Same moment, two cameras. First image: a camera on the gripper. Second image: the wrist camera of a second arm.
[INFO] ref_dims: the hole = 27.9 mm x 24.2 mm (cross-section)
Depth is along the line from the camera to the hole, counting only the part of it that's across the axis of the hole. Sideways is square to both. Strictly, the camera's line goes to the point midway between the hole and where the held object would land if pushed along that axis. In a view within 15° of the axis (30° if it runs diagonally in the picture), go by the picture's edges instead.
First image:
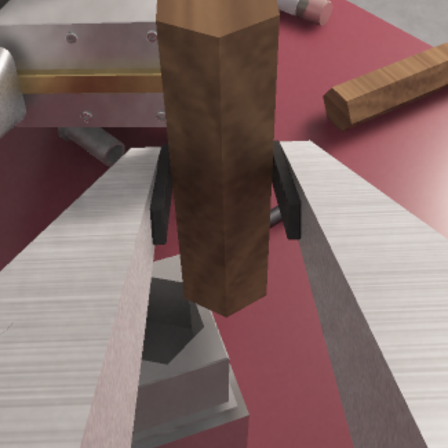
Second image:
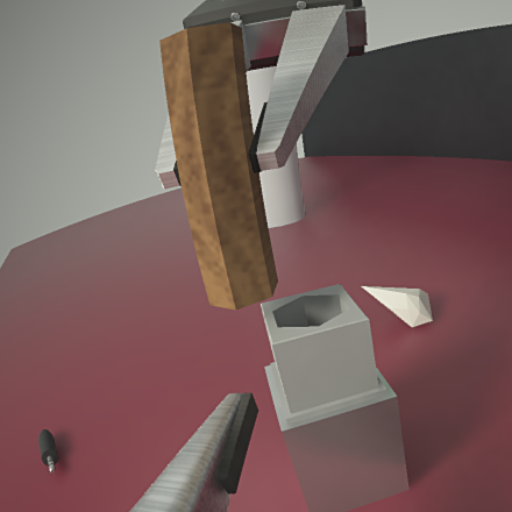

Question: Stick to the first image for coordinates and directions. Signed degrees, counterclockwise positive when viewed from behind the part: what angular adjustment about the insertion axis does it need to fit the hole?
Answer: +17
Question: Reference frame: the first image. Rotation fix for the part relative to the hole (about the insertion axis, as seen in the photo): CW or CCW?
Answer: CCW
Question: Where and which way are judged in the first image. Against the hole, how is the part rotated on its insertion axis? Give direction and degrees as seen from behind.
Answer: Clockwise 17°
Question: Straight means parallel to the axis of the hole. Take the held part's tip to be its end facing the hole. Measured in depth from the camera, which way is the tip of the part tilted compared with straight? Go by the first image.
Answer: Toward the camera
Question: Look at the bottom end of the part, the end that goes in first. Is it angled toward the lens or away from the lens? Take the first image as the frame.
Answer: toward
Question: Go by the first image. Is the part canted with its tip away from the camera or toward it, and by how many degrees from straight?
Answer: Tip toward the camera, 3°
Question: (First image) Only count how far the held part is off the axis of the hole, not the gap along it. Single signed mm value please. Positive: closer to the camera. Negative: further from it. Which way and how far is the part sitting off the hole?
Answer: -4
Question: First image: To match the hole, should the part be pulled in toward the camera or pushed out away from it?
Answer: Pulled in
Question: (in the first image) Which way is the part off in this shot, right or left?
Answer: It's off to the right.
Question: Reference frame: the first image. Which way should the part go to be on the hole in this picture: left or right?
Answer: left
